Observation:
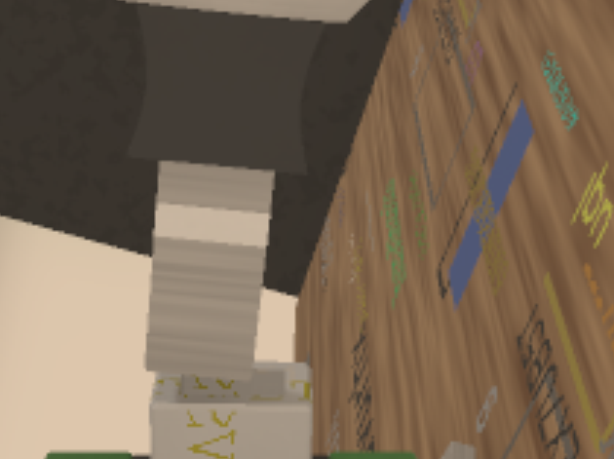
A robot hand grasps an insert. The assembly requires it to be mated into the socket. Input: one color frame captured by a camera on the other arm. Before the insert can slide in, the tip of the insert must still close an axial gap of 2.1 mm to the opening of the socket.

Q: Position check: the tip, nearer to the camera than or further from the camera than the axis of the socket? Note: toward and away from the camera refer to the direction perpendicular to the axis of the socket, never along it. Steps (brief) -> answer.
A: Tip at (199, 366), socket at (232, 381)
Gap along the axis ≈ 2.1 mm
Pushed straight in, it lands at (199, 392)
Its miss has a component of 11.1 px nearer to the camera
Scale that way ≈ 4.98 px/mm
Offset = 11.1 / 4.98 = 2.2 mm
Answer: nearer
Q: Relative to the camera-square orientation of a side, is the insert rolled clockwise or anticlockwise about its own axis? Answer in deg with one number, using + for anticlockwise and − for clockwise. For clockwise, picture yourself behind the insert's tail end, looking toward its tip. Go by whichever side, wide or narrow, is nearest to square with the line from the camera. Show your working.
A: Across its tip, its midline runs from (146, 361) to (251, 372)
Square to the camera, that would run from (146, 361) to (251, 371)
So it's rolled about 1° clockwise
Answer: -1
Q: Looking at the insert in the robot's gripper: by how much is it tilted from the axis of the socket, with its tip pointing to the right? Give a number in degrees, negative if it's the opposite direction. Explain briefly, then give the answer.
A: Tip at (199, 366)
20 mm back along its center line: (225, 85)
If it were straight, that would be at (198, 87)
The difference has a component of 26.3 px to the right
At about 14.67 px/mm, that's 26.3 / 14.67 = 1.8 mm
Its tail end leans asin(1.8 / 20) = 5° that way, so its tip points to the left
Answer: -5
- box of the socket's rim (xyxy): [177, 367, 285, 396]
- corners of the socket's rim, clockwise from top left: (182, 367), (285, 369), (285, 396), (177, 394)
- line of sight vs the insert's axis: 73 deg
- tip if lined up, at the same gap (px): (233, 356)
